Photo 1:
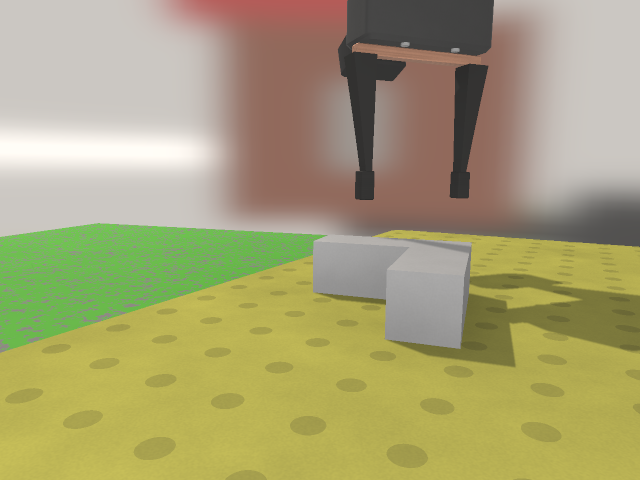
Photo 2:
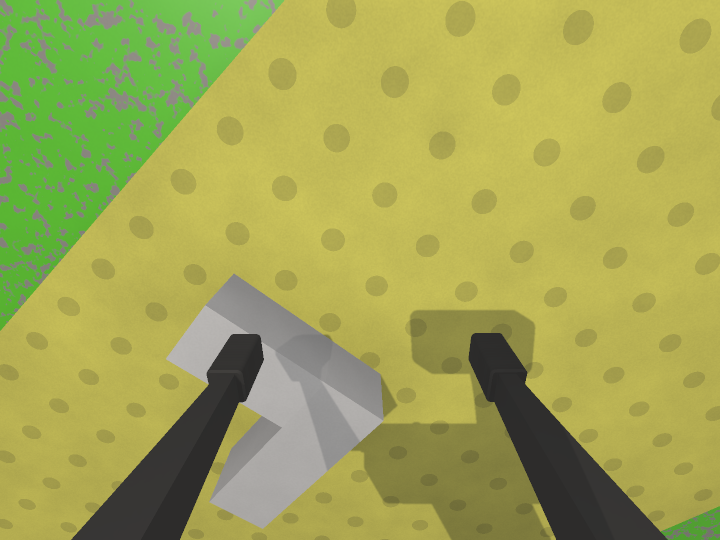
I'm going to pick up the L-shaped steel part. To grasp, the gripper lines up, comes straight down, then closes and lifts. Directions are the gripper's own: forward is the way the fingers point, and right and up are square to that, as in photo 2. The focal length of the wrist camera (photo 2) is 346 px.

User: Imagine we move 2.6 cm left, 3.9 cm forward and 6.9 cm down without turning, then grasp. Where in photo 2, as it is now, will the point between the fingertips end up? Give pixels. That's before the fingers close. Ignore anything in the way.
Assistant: (310, 422)

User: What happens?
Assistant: It swings in the fingers, since they grip too far from its center of mass.
